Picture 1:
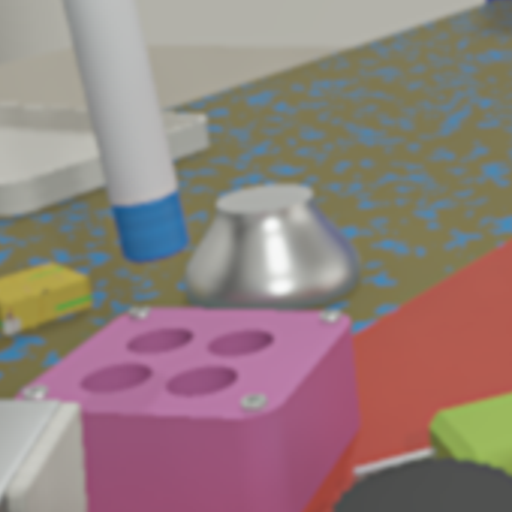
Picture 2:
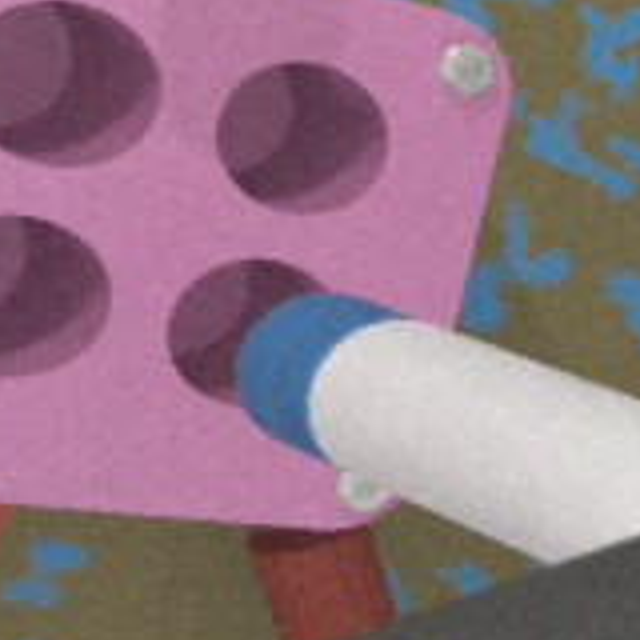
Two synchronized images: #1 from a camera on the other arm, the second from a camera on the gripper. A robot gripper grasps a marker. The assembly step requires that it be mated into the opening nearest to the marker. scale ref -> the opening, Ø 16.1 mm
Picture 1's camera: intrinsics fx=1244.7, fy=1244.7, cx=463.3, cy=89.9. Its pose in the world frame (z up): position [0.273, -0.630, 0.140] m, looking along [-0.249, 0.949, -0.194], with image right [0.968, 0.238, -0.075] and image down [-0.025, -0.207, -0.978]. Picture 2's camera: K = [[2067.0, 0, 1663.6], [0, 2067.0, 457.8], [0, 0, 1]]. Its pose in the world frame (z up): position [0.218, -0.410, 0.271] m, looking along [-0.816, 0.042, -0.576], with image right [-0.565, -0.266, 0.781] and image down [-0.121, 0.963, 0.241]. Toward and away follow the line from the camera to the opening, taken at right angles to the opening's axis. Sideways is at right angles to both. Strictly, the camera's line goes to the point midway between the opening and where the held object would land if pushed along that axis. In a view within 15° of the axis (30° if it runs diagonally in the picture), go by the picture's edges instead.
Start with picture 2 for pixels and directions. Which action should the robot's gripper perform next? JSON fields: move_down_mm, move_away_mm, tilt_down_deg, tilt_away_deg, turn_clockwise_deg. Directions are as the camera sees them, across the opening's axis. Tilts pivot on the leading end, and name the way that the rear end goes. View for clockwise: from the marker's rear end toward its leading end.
{"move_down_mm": -0.2, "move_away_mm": 2.8, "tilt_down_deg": 3, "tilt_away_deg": -5, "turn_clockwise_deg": 0}
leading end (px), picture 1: (157, 252)
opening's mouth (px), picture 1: (160, 340)
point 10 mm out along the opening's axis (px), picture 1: (155, 301)
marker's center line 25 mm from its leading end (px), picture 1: (133, 151)
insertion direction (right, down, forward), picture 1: [0.07, 0.98, 0.19]
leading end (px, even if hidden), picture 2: (319, 368)
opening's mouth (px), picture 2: (256, 333)
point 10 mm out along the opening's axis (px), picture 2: (294, 354)
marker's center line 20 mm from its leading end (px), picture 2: (429, 413)
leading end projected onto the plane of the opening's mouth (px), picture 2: (230, 321)
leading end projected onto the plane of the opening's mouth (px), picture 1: (168, 342)
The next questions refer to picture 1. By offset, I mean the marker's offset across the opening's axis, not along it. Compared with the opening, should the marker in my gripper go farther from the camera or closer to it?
It should go farther from the camera.
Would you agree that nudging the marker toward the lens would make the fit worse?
Yes
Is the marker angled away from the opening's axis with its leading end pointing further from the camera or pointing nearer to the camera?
nearer
